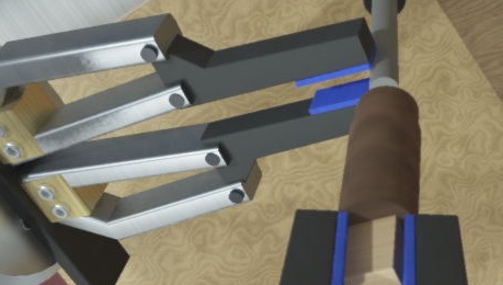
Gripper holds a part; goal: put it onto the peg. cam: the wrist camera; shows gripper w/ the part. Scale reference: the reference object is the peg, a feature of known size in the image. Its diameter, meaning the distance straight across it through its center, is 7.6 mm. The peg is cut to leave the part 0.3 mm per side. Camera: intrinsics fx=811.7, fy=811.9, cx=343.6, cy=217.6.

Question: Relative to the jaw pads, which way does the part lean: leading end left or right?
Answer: right
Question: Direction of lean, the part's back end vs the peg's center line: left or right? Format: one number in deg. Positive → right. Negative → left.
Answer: -3
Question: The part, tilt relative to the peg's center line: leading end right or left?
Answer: right
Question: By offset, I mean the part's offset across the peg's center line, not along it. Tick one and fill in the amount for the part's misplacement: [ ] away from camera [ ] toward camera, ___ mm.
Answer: Toward camera, 4.6 mm
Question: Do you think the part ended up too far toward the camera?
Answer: Yes
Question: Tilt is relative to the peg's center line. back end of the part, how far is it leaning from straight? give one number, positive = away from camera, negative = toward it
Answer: +3°
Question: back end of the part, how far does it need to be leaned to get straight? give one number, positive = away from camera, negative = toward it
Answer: -3°
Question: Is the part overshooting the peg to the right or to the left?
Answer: right
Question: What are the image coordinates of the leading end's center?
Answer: [387, 111]
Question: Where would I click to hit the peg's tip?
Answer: [384, 90]
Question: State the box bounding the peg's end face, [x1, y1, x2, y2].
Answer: [369, 77, 399, 102]
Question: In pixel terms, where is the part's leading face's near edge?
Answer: [387, 84]
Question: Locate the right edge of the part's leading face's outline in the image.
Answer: [419, 112]
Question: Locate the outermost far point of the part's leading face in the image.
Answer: [387, 137]
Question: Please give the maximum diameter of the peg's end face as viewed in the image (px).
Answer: 30 px
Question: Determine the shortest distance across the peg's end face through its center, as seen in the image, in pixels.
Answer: 26 px
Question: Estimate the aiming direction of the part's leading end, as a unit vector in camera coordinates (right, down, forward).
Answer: [0.09, -0.68, 0.73]
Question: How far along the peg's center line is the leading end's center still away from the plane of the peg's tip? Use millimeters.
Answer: 17.3 mm
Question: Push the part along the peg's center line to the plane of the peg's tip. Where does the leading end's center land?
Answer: [387, 74]
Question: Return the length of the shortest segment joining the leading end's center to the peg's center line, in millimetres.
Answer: 4.6 mm
